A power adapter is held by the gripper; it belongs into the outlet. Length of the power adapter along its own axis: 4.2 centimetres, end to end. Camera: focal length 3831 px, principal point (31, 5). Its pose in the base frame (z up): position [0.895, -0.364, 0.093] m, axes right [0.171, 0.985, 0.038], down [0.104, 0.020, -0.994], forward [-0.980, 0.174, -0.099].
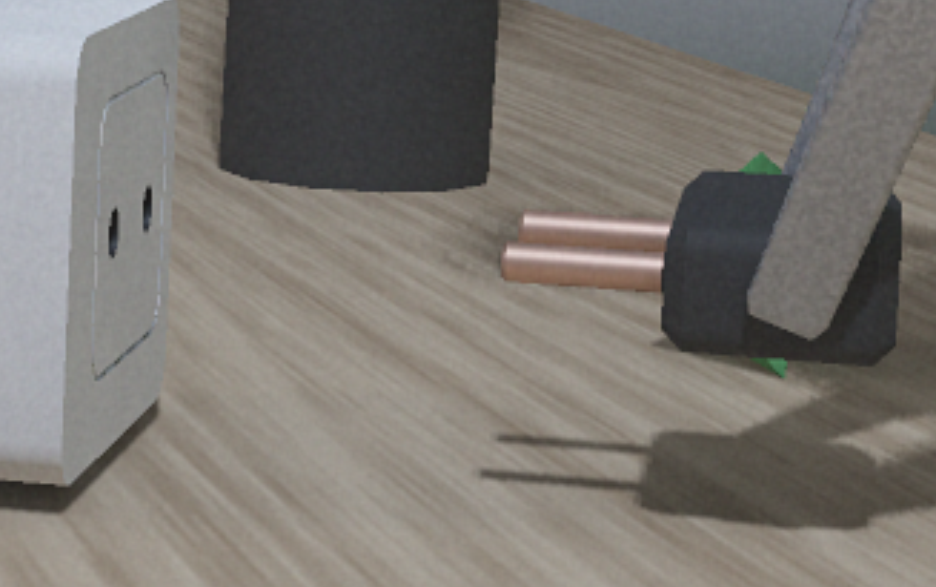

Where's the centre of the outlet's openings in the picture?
(131, 220)
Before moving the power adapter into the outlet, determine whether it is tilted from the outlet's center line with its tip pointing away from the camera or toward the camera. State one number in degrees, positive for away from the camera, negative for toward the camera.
0
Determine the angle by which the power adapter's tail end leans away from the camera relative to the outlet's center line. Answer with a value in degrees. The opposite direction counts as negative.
0
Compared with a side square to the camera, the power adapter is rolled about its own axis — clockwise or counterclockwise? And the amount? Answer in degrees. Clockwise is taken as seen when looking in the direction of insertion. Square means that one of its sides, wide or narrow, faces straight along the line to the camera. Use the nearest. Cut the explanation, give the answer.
counterclockwise, 11 degrees
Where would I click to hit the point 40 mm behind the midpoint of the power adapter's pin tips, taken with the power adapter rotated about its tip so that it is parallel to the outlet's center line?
(884, 271)
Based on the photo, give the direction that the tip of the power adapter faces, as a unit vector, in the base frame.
[-0.39, -0.92, 0.00]
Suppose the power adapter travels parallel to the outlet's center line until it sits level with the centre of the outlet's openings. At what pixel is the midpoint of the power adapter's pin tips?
(134, 217)
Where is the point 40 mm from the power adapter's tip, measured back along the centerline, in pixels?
(884, 271)
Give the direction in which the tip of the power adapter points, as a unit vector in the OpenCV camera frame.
[-0.97, -0.06, 0.22]
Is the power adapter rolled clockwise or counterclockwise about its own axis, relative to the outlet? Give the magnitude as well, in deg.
counterclockwise, 2 degrees
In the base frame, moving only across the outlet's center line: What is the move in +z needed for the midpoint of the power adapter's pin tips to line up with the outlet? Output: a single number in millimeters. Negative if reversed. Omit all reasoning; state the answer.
0
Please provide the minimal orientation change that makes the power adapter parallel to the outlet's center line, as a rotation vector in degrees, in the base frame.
[0, 0, 0]
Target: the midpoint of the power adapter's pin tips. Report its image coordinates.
(511, 244)
